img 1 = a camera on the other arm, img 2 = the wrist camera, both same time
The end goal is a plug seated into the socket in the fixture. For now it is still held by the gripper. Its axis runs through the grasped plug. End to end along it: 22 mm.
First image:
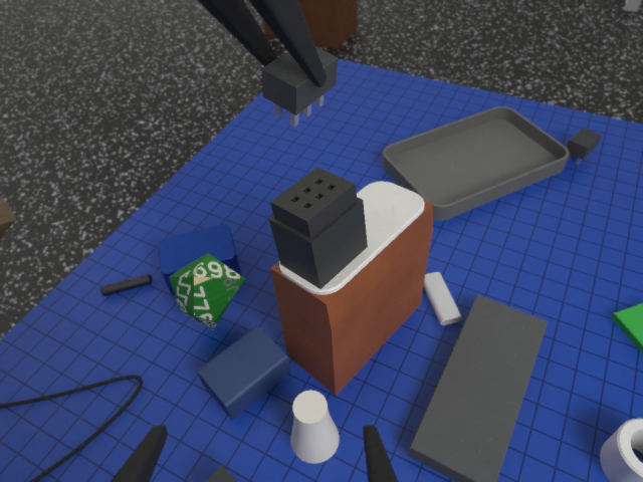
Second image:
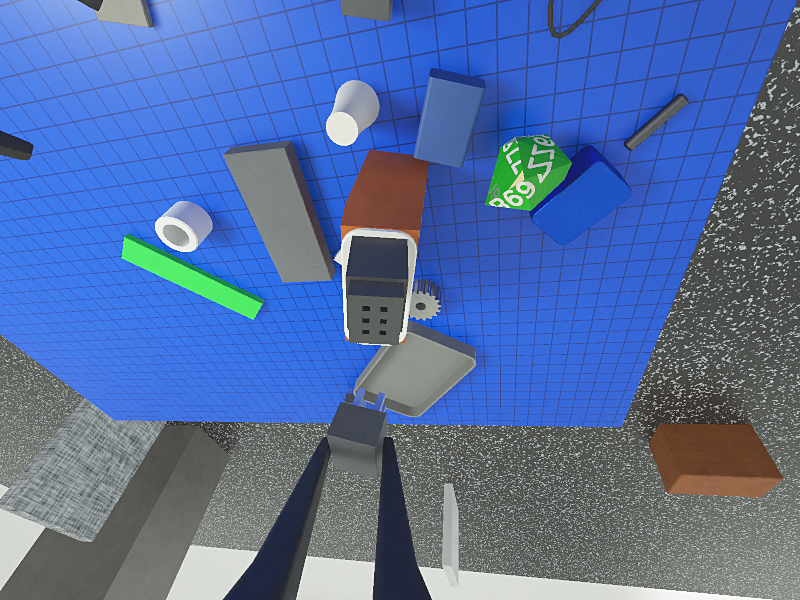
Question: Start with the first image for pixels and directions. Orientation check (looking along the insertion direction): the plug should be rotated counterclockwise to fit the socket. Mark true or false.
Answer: False
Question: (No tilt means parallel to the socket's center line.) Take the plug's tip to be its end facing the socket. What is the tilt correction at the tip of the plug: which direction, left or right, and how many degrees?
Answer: Right, 9.0°
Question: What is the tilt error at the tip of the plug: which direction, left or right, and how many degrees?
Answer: Left, 9.0°
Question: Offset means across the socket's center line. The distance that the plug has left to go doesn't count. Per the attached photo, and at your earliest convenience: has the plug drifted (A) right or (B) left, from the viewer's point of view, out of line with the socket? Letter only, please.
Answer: A
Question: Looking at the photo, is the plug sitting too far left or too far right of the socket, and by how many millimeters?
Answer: Too far right, 0.7 mm
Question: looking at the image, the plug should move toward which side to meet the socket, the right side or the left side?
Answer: the left side
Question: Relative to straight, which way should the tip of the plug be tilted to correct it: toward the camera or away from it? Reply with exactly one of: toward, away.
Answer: toward
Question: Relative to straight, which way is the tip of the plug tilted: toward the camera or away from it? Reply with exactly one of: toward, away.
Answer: away
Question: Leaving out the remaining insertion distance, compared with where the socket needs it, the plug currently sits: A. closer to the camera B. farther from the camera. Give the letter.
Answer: B
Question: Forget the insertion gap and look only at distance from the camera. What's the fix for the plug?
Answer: Move it toward the camera.
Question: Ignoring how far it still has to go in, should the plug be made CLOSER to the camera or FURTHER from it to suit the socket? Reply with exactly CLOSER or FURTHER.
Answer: CLOSER
